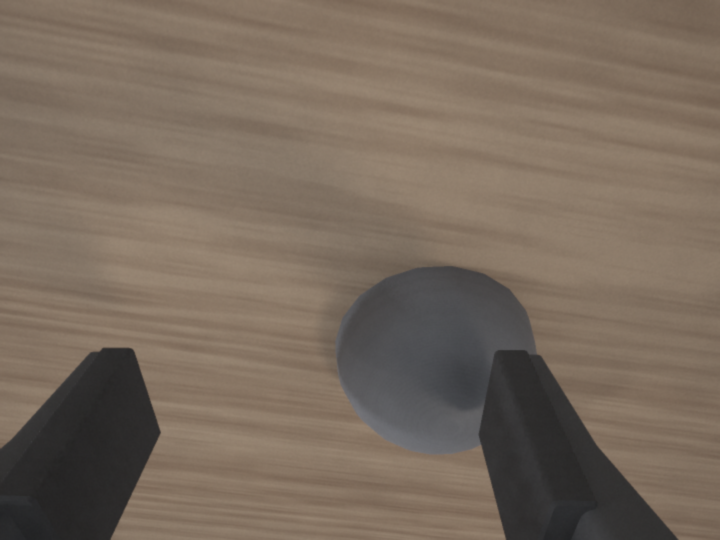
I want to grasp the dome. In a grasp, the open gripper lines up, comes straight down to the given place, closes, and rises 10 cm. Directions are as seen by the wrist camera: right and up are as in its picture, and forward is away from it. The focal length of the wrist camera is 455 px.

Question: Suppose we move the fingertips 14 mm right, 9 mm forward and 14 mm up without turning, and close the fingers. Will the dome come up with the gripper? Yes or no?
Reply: No
